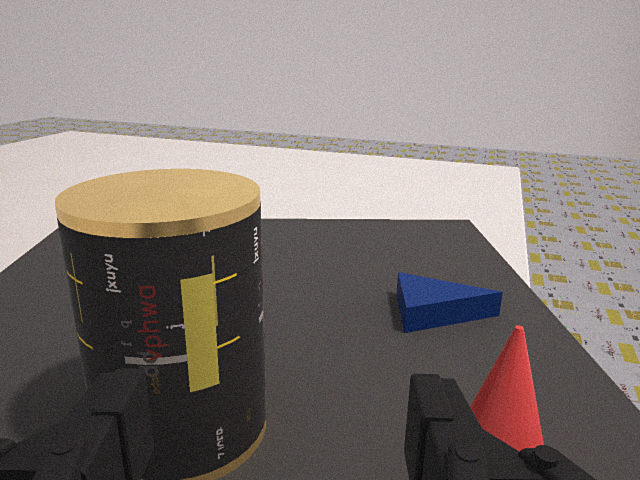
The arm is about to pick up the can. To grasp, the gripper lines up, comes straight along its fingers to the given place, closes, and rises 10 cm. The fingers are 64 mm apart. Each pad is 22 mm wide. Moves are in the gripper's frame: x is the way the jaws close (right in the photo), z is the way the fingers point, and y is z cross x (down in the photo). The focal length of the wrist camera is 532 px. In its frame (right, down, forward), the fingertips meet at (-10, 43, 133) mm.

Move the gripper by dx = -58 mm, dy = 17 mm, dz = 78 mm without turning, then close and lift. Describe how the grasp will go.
A finger hits the can on the way in.

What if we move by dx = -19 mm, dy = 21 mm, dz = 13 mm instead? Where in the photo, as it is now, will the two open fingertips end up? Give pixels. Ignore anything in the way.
(104, 438) and (327, 442)

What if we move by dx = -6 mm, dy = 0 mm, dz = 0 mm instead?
(127, 409) and (383, 413)

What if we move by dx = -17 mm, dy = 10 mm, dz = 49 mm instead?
(146, 338) and (334, 341)

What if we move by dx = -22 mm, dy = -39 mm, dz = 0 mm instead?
(37, 266) and (322, 271)

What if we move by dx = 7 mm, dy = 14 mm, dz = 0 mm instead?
(181, 455) and (428, 459)
